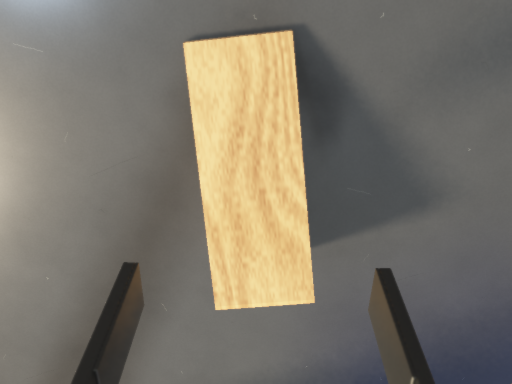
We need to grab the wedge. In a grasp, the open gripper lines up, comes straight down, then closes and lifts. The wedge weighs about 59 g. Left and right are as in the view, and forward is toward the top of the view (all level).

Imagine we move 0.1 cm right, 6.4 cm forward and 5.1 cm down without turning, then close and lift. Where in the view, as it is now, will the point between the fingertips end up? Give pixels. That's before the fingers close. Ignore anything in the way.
(261, 57)

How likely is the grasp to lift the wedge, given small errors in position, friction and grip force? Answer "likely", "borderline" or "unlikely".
unlikely

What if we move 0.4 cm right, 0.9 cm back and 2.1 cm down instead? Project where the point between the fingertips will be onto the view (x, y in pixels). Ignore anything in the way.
(268, 268)

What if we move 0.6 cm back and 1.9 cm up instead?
(255, 344)
